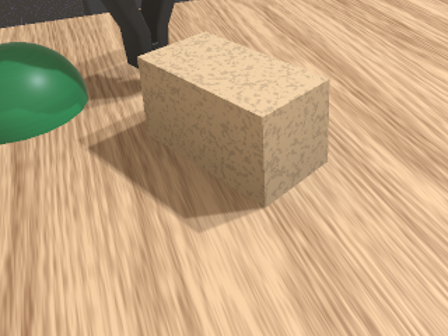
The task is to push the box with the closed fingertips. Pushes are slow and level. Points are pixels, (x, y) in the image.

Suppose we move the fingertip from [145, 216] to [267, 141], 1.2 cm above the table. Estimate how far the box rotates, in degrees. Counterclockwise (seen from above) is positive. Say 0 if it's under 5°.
39
